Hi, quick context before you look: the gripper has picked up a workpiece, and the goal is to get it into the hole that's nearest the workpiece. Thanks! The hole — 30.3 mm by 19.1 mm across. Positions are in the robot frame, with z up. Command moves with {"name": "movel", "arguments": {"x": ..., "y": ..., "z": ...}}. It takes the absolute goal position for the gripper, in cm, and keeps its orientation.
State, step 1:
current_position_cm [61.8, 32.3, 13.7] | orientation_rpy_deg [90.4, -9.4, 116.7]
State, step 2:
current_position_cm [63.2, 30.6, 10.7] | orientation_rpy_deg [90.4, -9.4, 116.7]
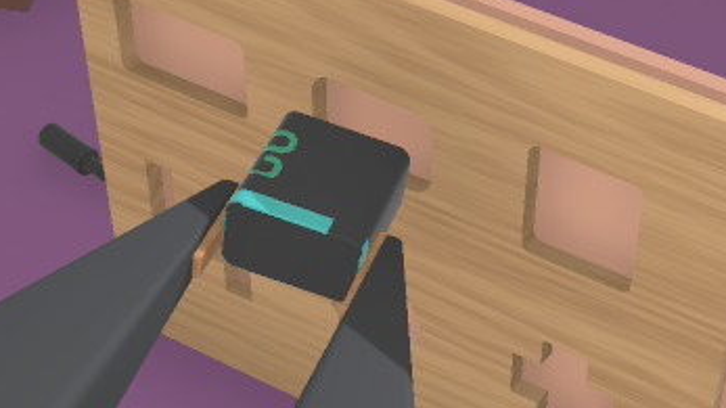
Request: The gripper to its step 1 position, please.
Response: {"name": "movel", "arguments": {"x": 61.8, "y": 32.3, "z": 13.7}}
